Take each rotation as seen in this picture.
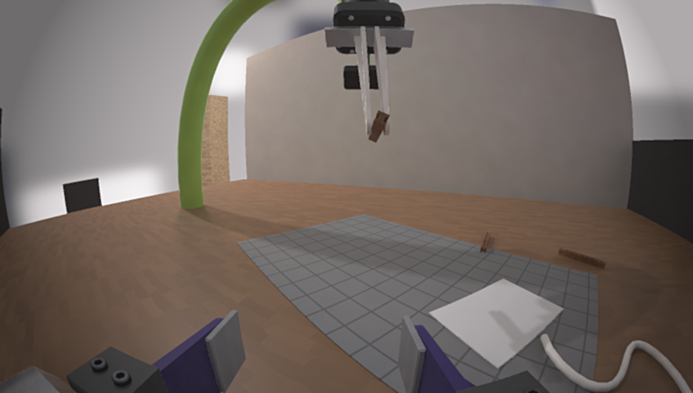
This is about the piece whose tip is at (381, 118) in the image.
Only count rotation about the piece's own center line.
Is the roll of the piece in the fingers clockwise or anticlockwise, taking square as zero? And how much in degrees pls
Clockwise, 24.1 degrees
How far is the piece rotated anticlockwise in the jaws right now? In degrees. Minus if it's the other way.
-24.1
